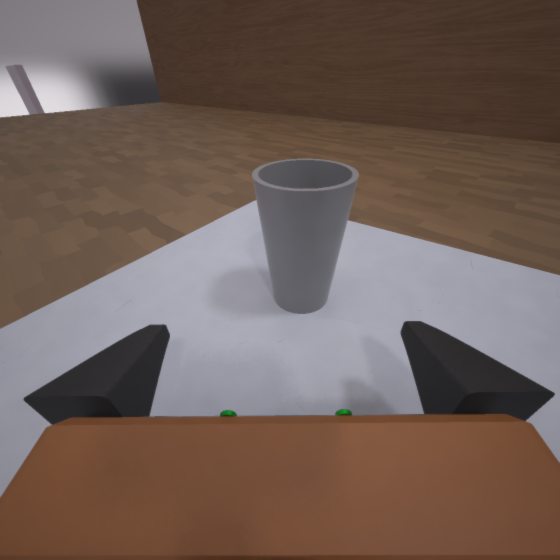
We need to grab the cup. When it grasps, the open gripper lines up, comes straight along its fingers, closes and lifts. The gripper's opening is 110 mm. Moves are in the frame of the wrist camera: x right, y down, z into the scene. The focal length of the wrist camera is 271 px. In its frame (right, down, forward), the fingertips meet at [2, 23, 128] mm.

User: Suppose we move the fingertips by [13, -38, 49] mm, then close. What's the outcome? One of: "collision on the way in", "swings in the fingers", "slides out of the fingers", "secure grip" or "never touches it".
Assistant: slides out of the fingers

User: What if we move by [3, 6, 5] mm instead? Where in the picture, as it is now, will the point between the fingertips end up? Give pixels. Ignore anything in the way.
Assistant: [291, 339]

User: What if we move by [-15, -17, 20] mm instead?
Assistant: [257, 291]
